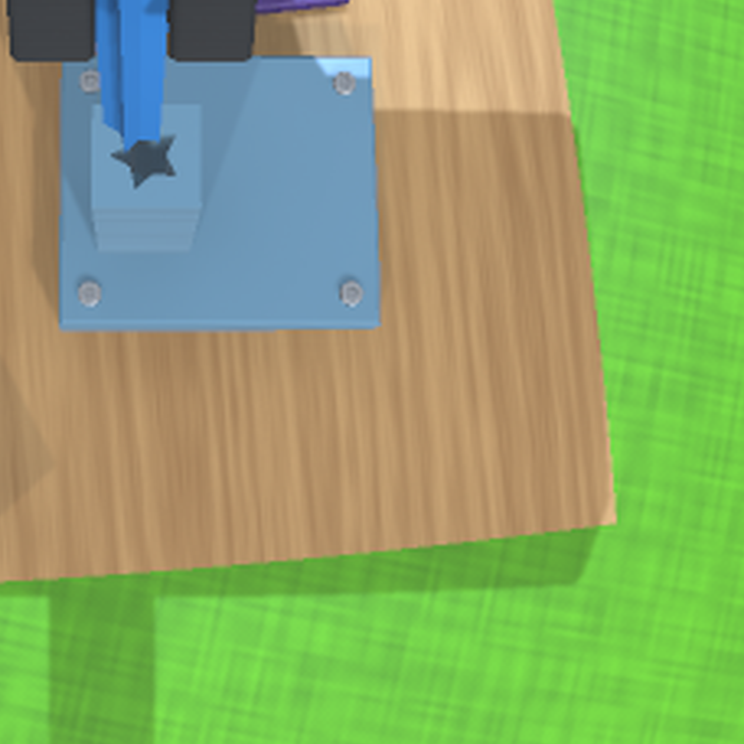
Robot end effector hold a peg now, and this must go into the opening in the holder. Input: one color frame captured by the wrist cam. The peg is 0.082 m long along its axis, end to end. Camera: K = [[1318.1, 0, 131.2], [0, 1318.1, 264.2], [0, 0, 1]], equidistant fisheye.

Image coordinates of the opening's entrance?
(146, 155)

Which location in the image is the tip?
(134, 123)

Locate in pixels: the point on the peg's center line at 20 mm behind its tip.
(134, 82)

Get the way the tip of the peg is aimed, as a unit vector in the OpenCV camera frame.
[0.00, 0.15, 0.99]

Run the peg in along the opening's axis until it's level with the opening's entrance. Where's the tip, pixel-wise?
(134, 140)

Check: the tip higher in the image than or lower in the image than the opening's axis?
higher
